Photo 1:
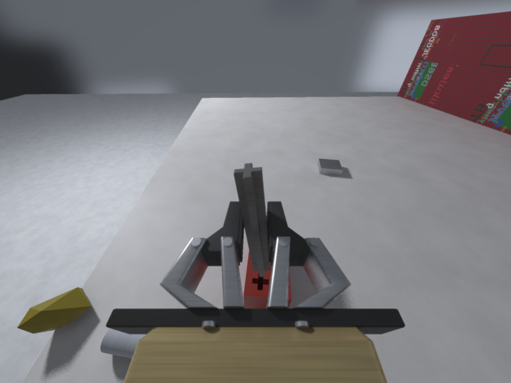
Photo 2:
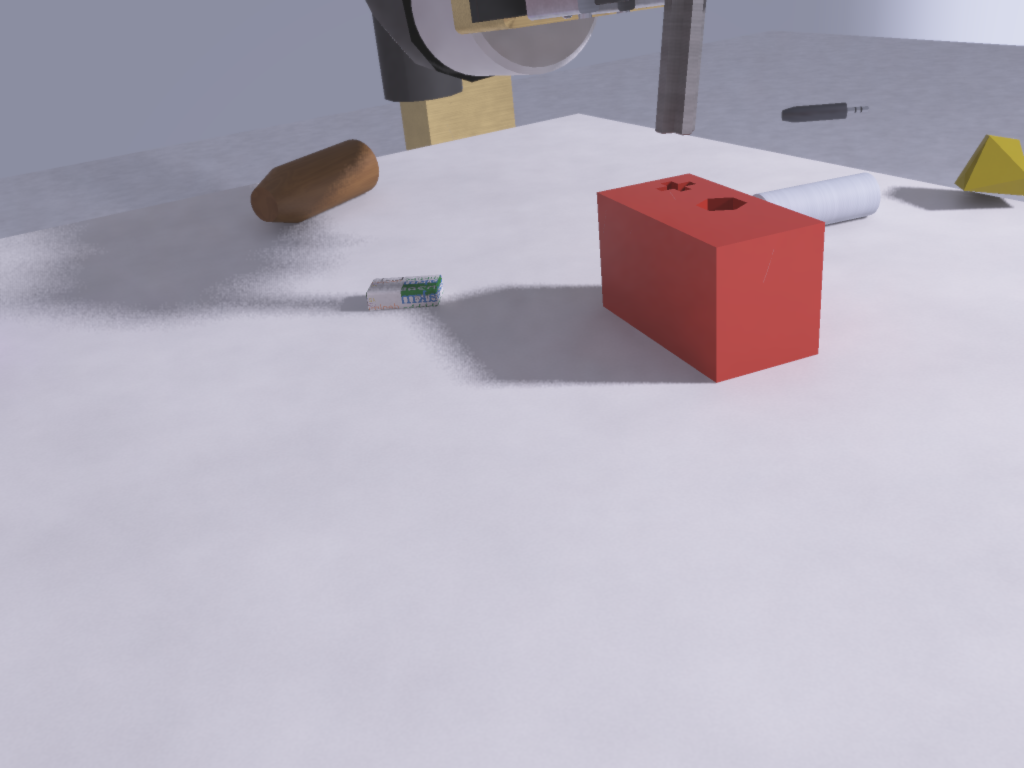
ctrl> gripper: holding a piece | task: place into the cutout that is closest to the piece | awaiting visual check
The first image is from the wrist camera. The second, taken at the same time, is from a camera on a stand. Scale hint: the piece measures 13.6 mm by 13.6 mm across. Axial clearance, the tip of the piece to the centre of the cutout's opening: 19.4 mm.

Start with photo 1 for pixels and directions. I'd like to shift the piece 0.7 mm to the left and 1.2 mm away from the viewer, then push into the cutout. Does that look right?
No. That move goes the wrong way. Tilt the piece's tail end 6.2° to the right, pivoting on its tip. Twist it 4.7° clockwise, as seen from its tail end. Shift the piece 0.7 mm to the left and 1.2 mm toward the viewer. Then guide it straight in.
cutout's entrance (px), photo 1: (260, 281)
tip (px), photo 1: (262, 268)
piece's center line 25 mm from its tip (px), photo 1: (259, 249)
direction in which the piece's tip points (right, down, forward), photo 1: [0.10, 0.78, 0.62]
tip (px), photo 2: (674, 131)
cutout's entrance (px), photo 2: (675, 186)
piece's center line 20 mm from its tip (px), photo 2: (679, 71)
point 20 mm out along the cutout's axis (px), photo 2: (674, 129)
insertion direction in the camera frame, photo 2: [0.09, 0.89, 0.44]
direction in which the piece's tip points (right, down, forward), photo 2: [-0.01, 0.91, 0.42]
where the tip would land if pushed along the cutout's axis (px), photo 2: (675, 187)
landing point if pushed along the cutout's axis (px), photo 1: (261, 279)
